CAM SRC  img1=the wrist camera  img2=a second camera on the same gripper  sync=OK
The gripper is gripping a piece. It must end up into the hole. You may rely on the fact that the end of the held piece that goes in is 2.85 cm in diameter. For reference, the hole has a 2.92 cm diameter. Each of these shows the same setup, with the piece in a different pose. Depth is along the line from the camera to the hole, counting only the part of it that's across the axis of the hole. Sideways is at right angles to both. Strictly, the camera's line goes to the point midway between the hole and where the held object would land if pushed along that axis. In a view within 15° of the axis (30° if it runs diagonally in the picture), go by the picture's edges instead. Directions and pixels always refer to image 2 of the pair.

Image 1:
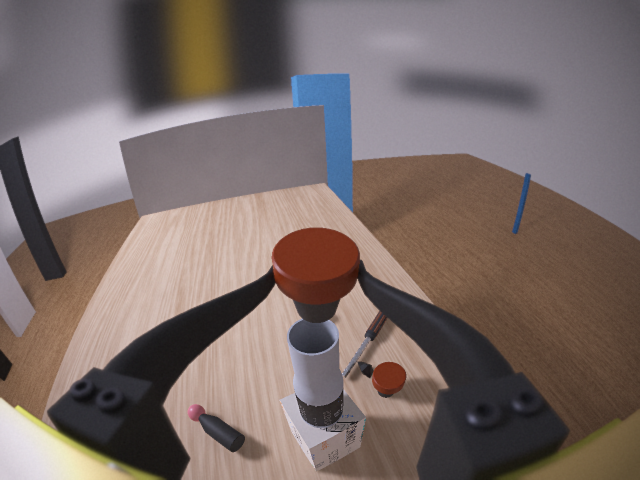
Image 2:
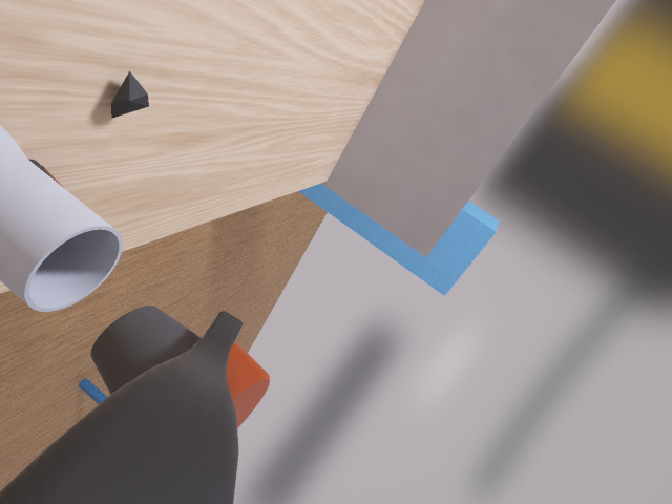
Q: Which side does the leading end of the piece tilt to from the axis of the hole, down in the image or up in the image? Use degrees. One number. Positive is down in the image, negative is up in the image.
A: -6
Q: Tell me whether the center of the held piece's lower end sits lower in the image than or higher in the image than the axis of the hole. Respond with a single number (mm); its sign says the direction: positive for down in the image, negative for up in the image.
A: 4.8
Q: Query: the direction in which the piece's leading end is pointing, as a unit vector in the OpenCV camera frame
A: [-0.73, -0.63, 0.26]

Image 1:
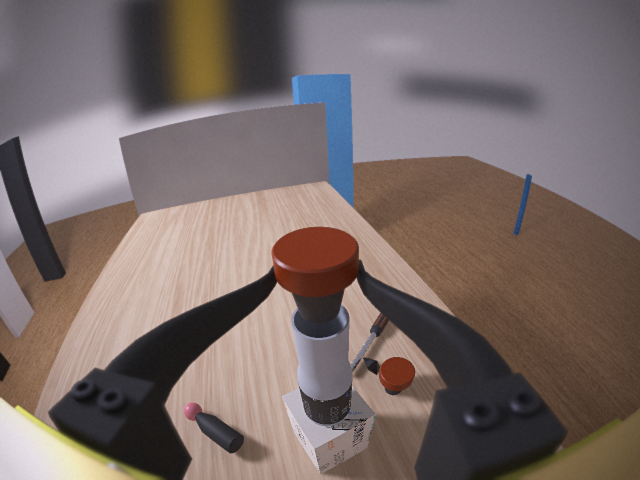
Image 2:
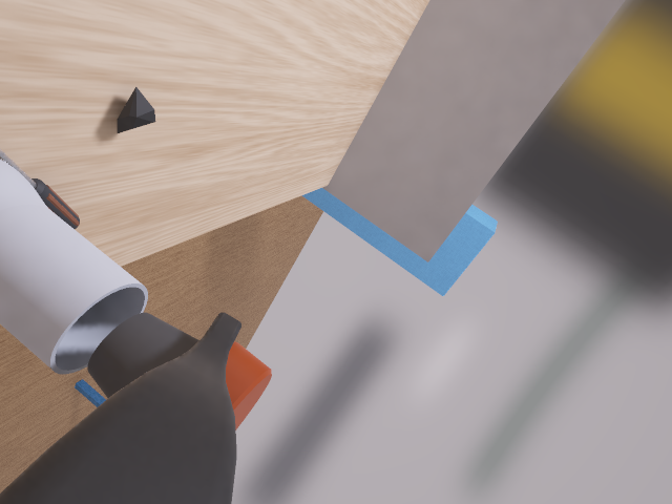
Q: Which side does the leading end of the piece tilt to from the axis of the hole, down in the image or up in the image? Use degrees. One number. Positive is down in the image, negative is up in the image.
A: 0
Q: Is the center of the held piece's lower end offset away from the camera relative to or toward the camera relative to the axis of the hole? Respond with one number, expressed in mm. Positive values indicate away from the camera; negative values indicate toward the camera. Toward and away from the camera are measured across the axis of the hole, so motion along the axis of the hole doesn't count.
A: 0.0
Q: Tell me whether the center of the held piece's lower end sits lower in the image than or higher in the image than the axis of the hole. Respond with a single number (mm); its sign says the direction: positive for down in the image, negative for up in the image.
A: 0.0
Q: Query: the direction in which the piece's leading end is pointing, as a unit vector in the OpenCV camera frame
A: [-0.80, -0.58, 0.15]
